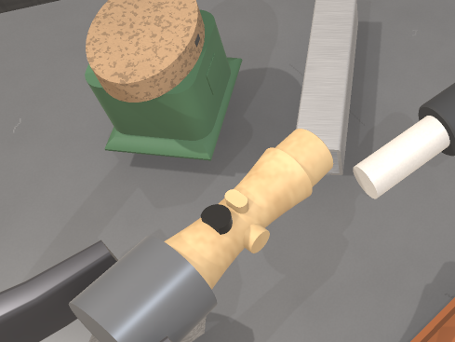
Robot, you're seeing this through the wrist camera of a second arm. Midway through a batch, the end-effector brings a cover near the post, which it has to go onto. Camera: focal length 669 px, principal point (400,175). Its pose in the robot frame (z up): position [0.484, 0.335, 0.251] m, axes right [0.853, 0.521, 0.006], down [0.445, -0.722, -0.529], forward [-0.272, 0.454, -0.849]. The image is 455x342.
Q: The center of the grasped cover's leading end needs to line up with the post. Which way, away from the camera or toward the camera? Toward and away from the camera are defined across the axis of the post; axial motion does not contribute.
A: toward

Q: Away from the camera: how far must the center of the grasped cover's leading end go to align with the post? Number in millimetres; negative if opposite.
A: -1.8

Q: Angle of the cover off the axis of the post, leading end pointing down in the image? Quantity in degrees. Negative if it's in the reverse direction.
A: -9

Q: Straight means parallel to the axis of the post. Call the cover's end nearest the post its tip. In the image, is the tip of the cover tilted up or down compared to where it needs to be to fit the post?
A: up

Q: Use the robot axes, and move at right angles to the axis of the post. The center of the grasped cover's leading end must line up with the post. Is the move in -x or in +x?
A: +x

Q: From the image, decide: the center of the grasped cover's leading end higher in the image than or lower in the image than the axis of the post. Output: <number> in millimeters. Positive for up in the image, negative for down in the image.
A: +17.5

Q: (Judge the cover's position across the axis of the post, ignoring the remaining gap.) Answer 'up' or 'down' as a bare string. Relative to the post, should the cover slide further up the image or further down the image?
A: down

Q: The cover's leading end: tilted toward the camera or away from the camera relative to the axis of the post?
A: away

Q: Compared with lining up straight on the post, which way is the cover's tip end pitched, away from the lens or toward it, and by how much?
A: Away from the lens, 13°

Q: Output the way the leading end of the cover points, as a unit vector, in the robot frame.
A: [0.08, 0.99, -0.12]

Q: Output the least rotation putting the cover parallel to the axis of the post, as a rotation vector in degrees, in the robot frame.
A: [6, -2, -14]

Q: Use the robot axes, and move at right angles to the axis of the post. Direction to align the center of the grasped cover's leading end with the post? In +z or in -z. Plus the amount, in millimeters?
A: -z, 6.9 mm
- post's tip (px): (365,182)
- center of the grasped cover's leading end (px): (313,149)
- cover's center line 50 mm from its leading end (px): (193,261)
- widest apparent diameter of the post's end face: 39 px
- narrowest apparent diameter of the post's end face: 12 px
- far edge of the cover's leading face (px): (304,157)
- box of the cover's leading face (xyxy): [293, 128, 333, 170]
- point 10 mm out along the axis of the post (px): (339,200)
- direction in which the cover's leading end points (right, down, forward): [0.58, -0.62, 0.53]
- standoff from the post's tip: 7.1 mm
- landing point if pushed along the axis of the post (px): (331,137)
